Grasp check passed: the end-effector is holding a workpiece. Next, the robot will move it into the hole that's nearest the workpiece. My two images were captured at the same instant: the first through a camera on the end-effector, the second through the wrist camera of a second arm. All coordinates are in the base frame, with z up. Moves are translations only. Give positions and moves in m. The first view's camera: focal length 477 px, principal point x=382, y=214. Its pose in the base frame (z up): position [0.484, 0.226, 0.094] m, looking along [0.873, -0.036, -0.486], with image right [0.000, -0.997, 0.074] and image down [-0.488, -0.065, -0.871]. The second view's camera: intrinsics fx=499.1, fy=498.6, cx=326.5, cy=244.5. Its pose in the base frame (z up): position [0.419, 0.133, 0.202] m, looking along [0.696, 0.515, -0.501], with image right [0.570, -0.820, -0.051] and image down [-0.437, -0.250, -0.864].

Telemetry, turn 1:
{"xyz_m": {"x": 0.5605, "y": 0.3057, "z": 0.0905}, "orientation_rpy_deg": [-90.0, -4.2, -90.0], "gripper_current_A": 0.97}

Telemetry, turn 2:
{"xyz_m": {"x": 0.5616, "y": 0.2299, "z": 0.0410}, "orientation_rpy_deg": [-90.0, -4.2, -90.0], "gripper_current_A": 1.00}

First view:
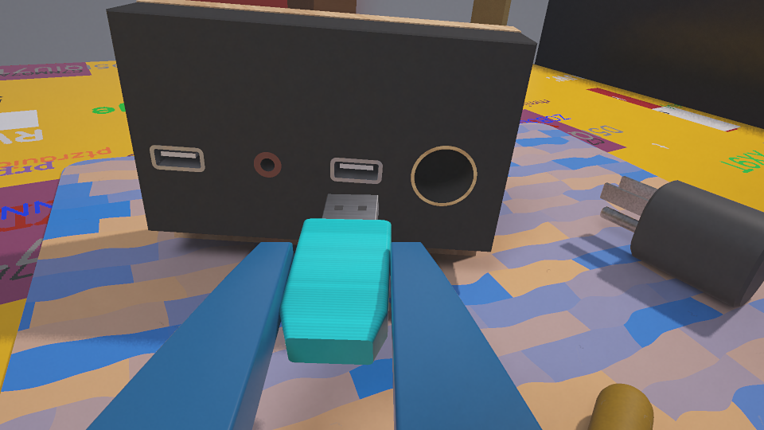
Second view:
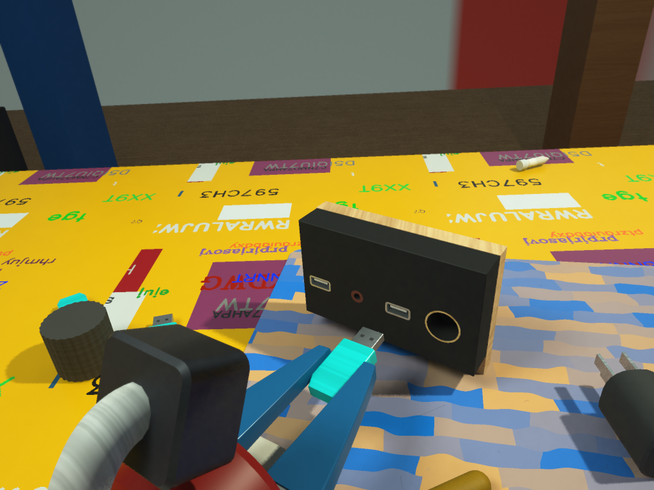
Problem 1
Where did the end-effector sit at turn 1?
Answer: {"x": 0.5605, "y": 0.3057, "z": 0.0905}
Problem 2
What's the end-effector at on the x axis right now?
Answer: 0.5616
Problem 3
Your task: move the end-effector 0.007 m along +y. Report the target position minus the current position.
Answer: {"x": 0.0000, "y": 0.0070, "z": 0.0000}
